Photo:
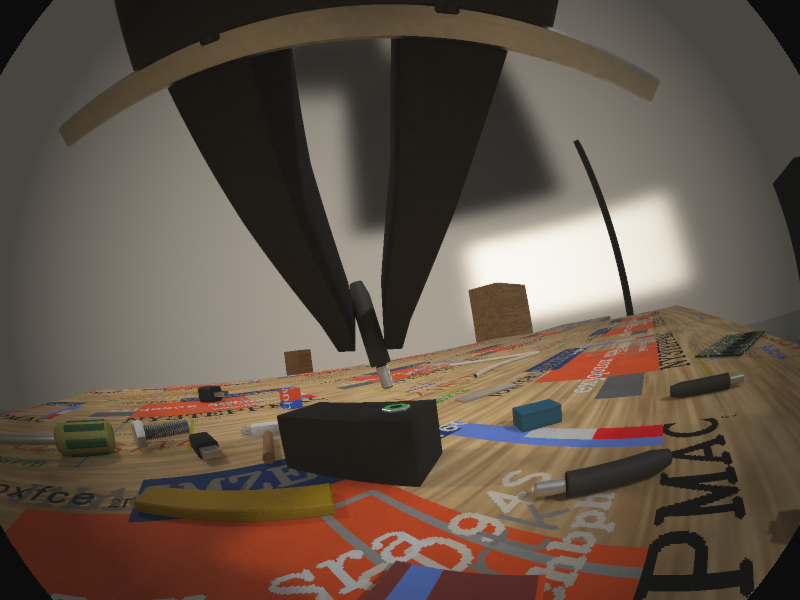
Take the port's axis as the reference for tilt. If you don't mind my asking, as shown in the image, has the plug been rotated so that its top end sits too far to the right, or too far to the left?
Its top end sits 10° too far to the left.

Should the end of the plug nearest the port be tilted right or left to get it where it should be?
left

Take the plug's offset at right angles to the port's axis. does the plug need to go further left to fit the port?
no

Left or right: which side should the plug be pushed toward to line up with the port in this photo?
right
